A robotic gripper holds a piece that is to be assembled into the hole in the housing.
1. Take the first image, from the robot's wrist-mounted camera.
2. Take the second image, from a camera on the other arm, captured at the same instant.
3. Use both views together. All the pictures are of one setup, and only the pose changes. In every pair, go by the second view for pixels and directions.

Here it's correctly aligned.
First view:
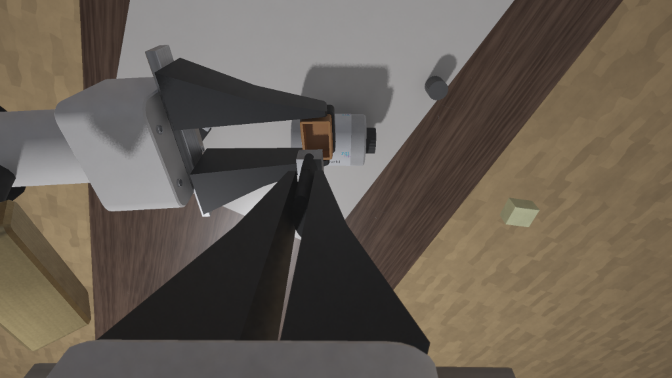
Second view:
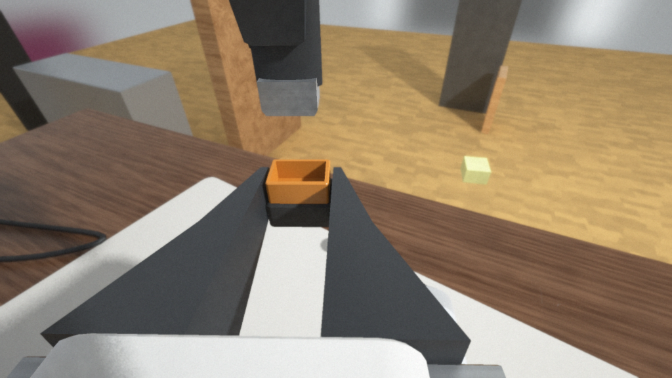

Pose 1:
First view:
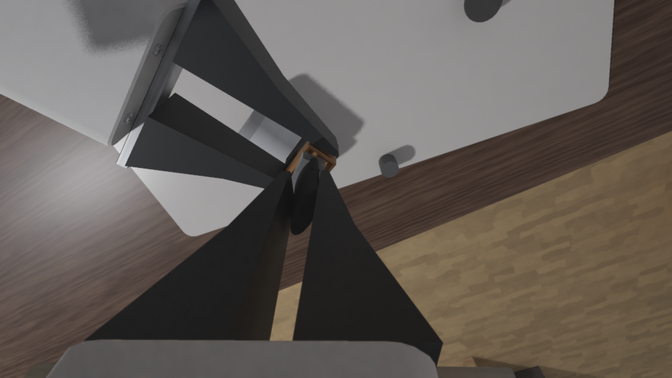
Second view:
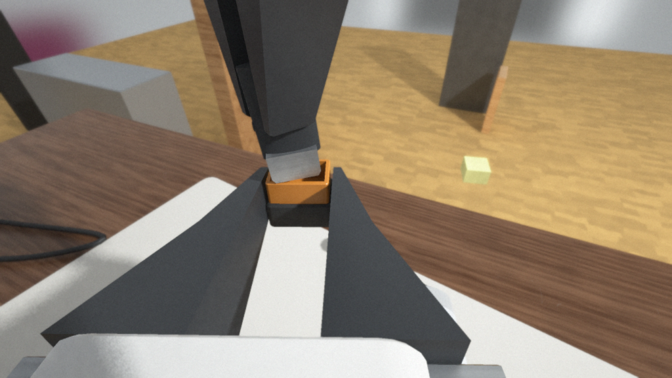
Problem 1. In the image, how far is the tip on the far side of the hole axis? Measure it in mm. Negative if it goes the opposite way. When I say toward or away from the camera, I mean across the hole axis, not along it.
-2

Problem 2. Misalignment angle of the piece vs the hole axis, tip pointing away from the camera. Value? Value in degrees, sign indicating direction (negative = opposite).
-1

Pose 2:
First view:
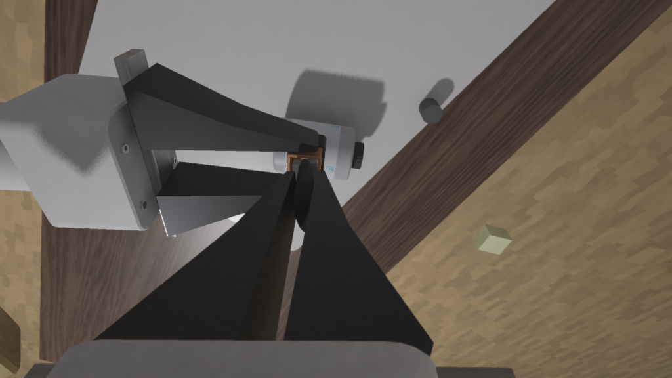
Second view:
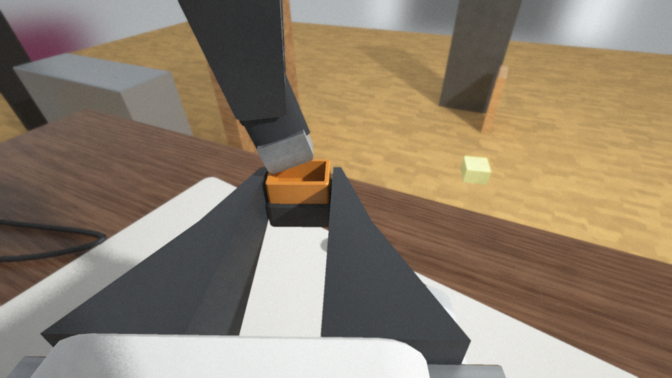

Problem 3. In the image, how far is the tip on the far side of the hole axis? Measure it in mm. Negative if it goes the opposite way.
+3

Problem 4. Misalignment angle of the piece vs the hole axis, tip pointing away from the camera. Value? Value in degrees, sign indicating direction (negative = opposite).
-8

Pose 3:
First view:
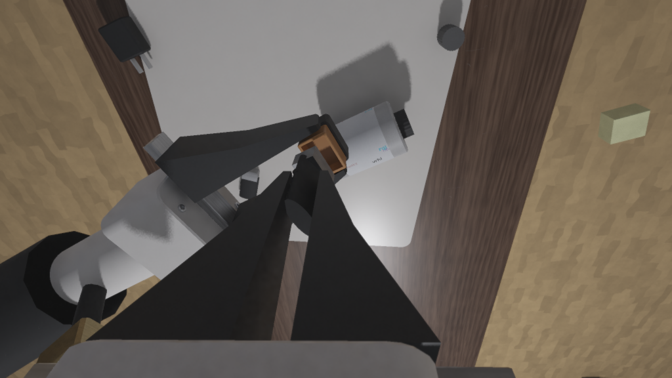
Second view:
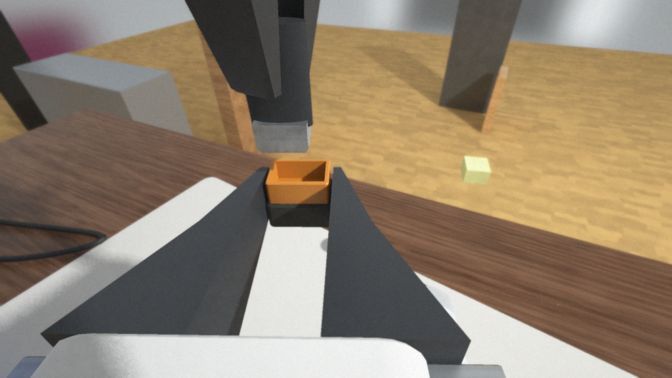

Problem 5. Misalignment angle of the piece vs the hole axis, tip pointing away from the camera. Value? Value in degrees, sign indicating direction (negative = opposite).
+4

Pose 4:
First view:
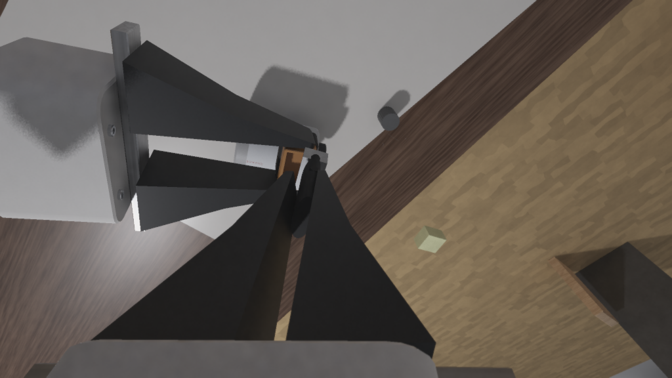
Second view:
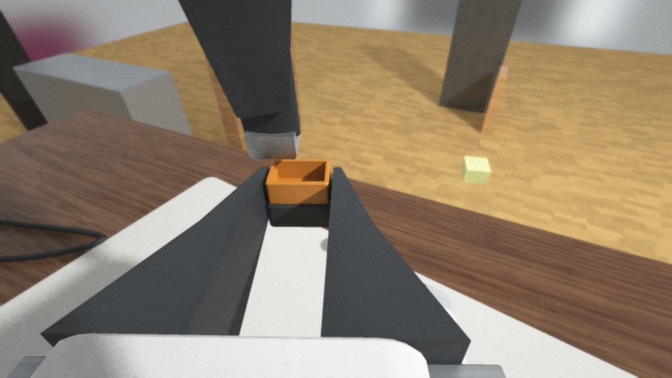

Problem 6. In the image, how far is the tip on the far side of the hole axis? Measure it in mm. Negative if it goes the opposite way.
+8

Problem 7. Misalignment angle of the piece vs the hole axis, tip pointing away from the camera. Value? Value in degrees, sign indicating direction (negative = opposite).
+9

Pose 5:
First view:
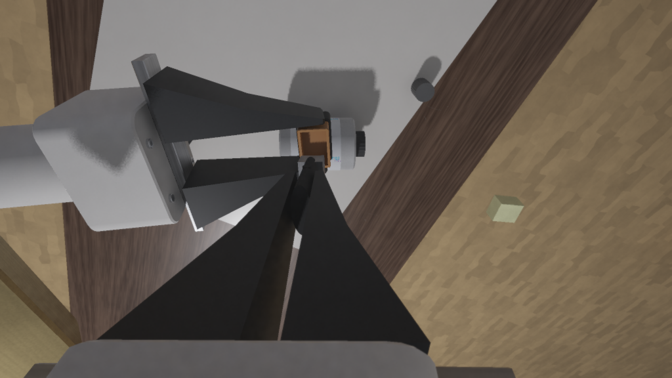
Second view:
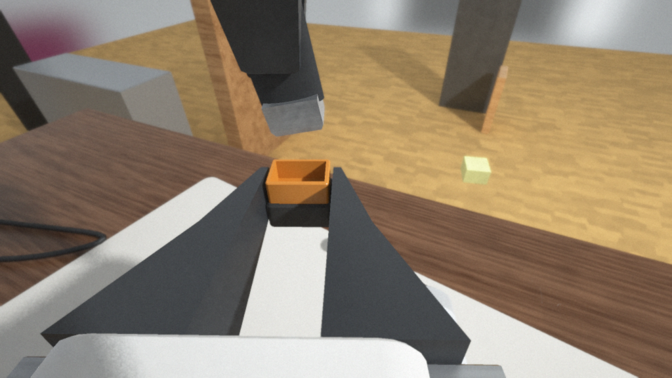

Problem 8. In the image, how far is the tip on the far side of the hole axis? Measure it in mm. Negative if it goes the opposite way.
0

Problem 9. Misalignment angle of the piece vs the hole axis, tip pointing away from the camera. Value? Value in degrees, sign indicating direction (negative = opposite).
+4
